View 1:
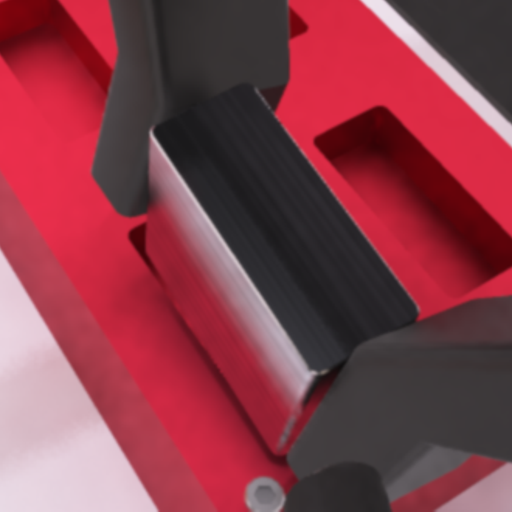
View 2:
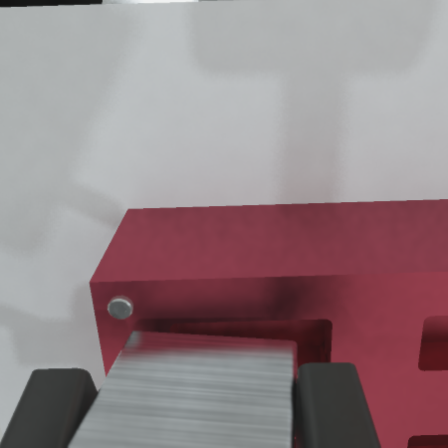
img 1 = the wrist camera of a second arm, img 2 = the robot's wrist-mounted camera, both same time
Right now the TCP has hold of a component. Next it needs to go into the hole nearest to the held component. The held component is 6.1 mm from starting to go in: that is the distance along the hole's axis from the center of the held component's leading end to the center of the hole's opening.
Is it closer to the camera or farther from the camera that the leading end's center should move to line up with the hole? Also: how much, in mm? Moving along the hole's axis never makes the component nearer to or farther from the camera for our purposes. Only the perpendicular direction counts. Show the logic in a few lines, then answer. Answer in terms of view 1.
View 1: leading end at [250, 323], hole at [228, 296]
View 2: leading end at [213, 363], hole at [251, 349]
Let g be the gap along the axis, d the offset away from view 1's camera, and s the offset to the right in view 1
s ≈ 3.1 mm
In view 1 it looks -3.0 mm out along the axis: 0.5 g + 0.87 d - 0.02 s = -3.0
In view 2 it looks -7.4 mm across the axis (right is positive): 0.78 d - 0.62 s = -7.4
Solving: g = 6.3 mm, d = -7.0 mm
Final answer: Farther, 7.0 mm
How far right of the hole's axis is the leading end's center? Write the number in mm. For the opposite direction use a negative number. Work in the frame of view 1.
3.1
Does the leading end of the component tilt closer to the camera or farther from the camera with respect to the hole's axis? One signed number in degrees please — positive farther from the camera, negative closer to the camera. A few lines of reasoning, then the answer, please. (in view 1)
Leading end at [250, 323]
20 mm back along its center line: [268, 256]
If it were straight, that would be at [260, 236]
The difference has a component of 18.6 px closer to the camera
At about 7.61 px/mm, that's 18.6 / 7.61 = 2.4 mm
Its rear end leans asin(2.4 / 20) = 7° that way, so its leading end points farther from the camera
Final answer: 7
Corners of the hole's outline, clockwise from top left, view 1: [123, 232], [206, 190], [343, 366], [253, 419]
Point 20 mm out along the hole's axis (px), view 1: [235, 212]
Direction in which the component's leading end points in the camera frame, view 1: [-0.02, 0.51, 0.86]
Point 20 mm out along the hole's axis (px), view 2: [254, 429]
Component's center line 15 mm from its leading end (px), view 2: [196, 424]
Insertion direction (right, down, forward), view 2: [-0.01, -0.38, 0.92]
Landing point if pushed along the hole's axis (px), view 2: [215, 342]
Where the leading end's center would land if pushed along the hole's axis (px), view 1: [247, 345]
